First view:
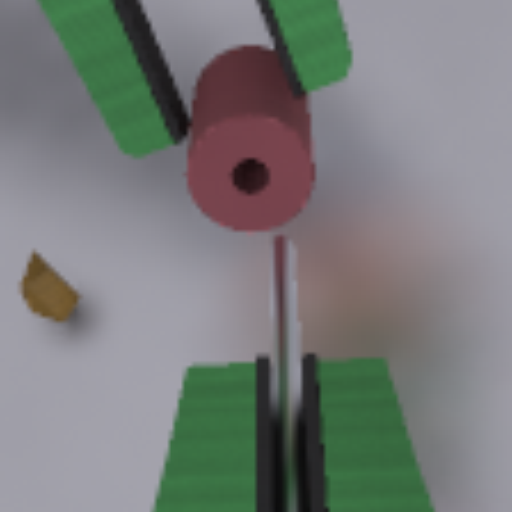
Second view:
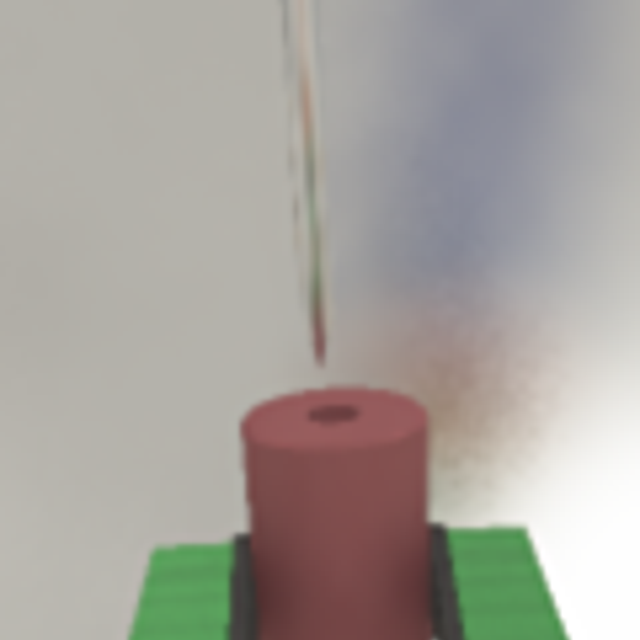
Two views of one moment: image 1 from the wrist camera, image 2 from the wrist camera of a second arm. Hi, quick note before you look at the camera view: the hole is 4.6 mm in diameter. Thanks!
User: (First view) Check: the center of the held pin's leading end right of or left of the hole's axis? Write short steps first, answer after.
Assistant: Tip at (281, 233), hole at (250, 176)
Gap along the axis ≈ 1.7 mm
Pushed straight in, it lands at (280, 226)
Its miss has a component of 29.4 px right
Scale that way ≈ 8.28 px/mm
Offset = 29.4 / 8.28 = 3.6 mm
Answer: Right
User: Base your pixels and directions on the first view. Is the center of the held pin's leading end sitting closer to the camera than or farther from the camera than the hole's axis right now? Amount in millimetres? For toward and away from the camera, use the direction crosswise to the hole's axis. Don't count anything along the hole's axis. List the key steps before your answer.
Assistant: The first view: tip at (281, 233), hole at (250, 176)
The second view: tip at (320, 367), hole at (333, 414)
Let g be the gap along the axis, d the offset away from the first view's camera, and s the offset to the right in the first view
s ≈ 3.6 mm
In the first view it looks 6.8 mm out along the axis: 0.42 g + 0.9 d - 0.02 s = 6.8
In the second view it looks 4.0 mm out along the axis: 0.95 g + 0.29 d + 0.11 s = 4.0
Solving: g = 1.7 mm, d = 6.8 mm
Answer: Farther, 6.8 mm
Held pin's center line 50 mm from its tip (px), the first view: (291, 492)
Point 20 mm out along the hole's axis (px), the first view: (250, 257)
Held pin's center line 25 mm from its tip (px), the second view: (303, 56)
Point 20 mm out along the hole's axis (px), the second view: (320, 160)
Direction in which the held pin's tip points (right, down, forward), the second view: [0.05, 0.89, 0.45]
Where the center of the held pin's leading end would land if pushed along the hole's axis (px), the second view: (321, 387)
